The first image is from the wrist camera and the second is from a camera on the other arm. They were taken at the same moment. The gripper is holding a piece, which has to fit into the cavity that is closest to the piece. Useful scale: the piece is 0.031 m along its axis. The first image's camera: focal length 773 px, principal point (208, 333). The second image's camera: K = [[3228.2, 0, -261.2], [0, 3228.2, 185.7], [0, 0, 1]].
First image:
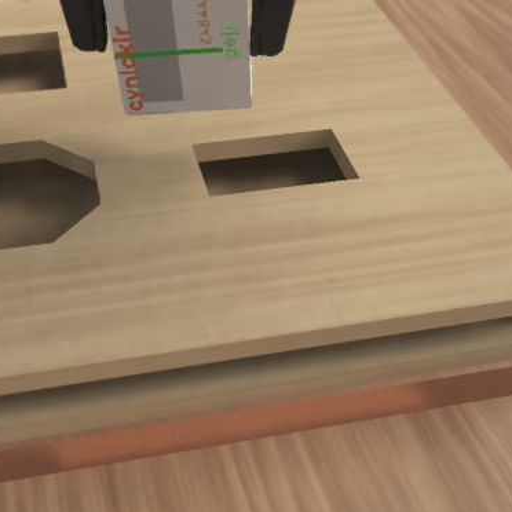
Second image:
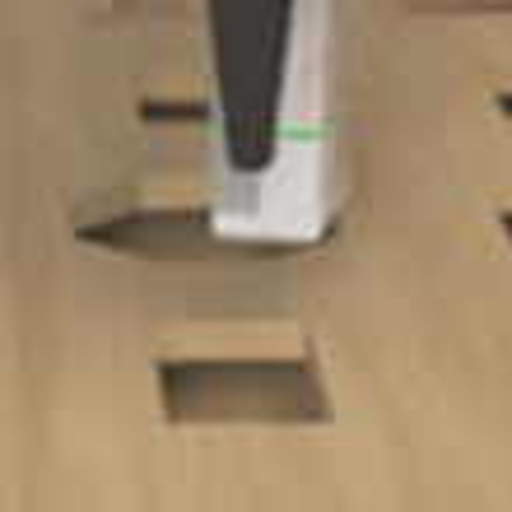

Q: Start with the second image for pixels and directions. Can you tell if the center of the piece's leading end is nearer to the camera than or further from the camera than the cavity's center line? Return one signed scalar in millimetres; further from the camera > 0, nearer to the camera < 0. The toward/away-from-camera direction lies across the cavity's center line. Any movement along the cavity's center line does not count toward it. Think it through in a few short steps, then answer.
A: The second image: bottom at (281, 217), cavity at (238, 371)
The first image: bottom at (190, 97), cavity at (273, 160)
Let g be the gap along the axis, d the offset away from the second image's camera, and s the offset to the right in the second image
s ≈ 4.1 mm
In the second image it looks 16.2 mm out along the axis: 0.93 g + 0.37 d = 16.2
In the first image it looks -15.6 mm across the axis (right is positive): -0.98 d - 0.22 s = -15.6
Solving: g = 11.5 mm, d = 15.0 mm
Answer: +15.0

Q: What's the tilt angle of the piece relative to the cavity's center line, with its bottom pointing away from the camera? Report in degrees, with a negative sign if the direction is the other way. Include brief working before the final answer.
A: Bottom at (281, 217)
10 mm back along its center line: (283, 124)
If it were straight, that would be at (283, 126)
The difference has a component of 2.8 px further from the camera
At about 2.89 px/mm, that's 2.8 / 2.89 = 1.0 mm
Its top leans asin(1.0 / 10) = 6° that way, so its bottom points nearer to the camera
Answer: -6

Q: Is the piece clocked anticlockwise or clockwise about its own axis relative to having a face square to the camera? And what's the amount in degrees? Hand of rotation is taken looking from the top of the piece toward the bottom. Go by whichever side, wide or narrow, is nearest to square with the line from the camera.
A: 8 degrees clockwise

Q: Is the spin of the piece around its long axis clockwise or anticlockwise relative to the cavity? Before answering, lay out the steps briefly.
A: Across its bottom, its midline runs from (237, 215) to (325, 219)
Matched to the cavity, that would run from (237, 217) to (325, 217)
So it's rolled about 14° clockwise
Answer: clockwise

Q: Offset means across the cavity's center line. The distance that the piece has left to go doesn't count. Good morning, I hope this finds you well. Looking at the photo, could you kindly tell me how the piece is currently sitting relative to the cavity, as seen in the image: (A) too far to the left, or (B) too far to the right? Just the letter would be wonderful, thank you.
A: B

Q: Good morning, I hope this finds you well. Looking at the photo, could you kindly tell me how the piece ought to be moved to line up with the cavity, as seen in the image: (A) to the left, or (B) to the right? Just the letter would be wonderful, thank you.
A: A

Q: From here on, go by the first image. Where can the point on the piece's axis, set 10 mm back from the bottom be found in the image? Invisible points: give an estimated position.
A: (183, 43)

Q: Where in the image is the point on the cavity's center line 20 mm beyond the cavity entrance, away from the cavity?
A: (282, 59)

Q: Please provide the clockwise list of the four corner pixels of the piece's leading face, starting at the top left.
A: (135, 87), (248, 80), (247, 108), (130, 115)

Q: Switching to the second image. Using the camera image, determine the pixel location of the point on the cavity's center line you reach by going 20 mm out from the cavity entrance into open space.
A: (241, 185)

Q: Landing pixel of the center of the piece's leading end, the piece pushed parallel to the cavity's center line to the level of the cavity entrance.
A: (279, 319)

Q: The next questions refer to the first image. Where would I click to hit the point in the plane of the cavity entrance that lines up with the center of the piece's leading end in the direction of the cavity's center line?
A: (190, 153)
